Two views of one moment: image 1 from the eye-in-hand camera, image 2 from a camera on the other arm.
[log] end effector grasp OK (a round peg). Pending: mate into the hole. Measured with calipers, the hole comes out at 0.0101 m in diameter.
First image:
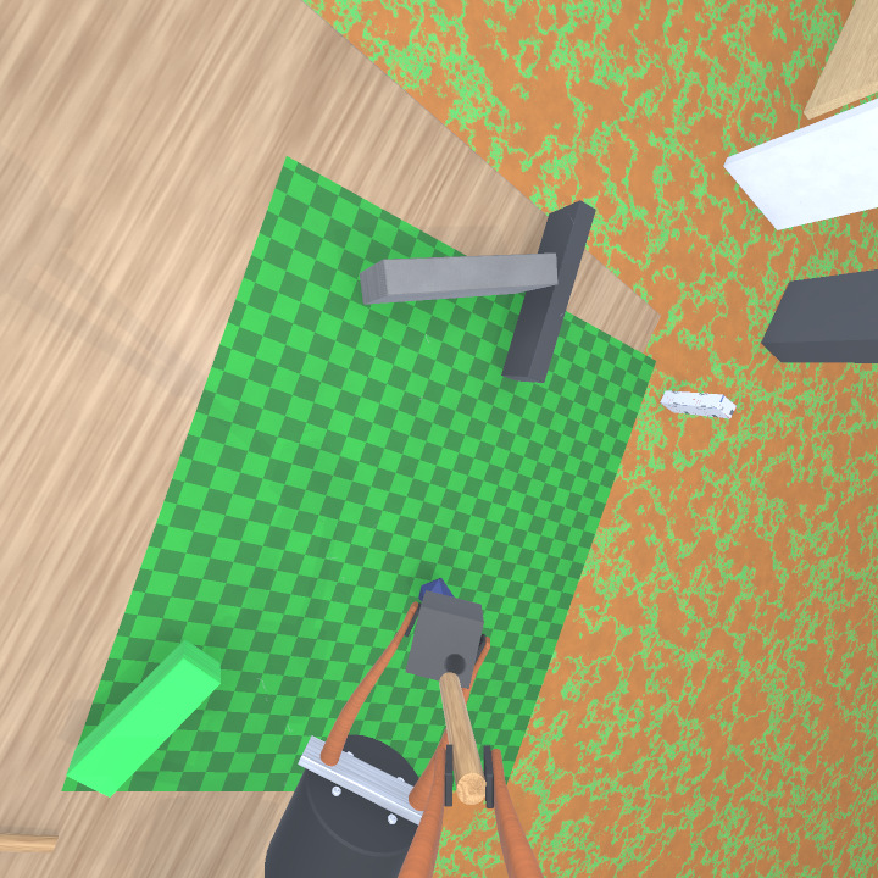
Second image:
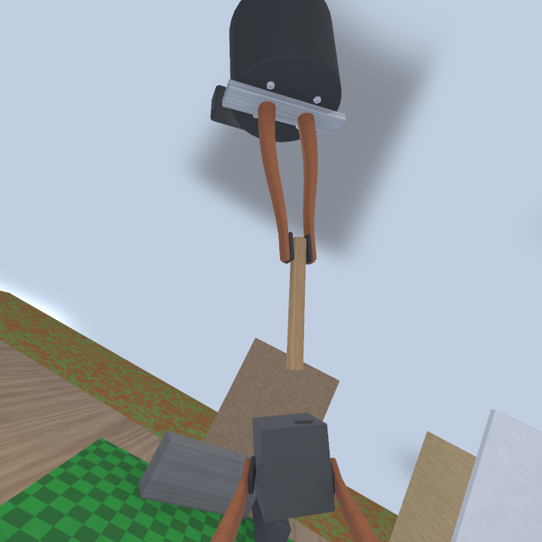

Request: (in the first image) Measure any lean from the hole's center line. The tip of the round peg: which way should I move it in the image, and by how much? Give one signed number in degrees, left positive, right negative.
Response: -6.5°

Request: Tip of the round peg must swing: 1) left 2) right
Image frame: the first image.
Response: 2

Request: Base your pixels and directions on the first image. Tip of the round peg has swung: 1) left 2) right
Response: 1

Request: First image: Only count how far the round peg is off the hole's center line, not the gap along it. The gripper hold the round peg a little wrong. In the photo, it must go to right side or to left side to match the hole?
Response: Right side

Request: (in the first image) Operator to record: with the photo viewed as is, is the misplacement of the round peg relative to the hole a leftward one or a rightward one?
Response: Leftward

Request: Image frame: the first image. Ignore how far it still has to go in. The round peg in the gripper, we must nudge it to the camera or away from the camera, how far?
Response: Away from the camera, 1.2 mm.

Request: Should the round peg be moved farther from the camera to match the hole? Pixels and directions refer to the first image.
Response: Yes
